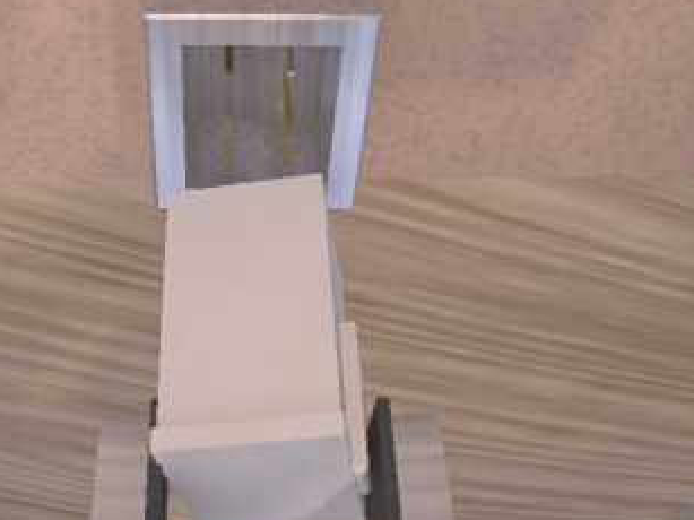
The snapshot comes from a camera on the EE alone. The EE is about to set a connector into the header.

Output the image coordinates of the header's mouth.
(259, 122)
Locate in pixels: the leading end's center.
(261, 241)
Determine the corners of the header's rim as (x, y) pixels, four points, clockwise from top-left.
(181, 45), (342, 46), (326, 189), (185, 189)
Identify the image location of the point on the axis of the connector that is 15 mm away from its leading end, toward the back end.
(264, 371)
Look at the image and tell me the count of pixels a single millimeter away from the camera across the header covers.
7.5
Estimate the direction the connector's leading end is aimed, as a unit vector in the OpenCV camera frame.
[0.01, -0.71, 0.71]
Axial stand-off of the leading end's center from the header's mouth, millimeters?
6.5 mm
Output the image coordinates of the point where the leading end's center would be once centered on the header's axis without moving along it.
(260, 170)
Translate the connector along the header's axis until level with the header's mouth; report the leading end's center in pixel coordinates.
(259, 193)
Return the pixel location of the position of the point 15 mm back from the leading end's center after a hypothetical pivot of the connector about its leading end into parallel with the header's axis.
(264, 367)
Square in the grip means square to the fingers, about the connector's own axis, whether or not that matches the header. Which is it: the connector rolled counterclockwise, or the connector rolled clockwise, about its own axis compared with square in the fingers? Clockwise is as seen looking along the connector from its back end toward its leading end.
counterclockwise
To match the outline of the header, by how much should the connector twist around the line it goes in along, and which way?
Clockwise, 12°.
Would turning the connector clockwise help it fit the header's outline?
Yes.
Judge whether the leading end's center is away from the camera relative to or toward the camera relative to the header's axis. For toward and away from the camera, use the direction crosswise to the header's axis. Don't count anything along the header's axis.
away
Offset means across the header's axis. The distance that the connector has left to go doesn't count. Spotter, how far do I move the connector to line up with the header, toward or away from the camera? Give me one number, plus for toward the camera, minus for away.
+10.2 mm
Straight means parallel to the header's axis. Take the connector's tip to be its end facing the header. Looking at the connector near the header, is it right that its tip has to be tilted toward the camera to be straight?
No
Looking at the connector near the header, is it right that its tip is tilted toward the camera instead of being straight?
Yes
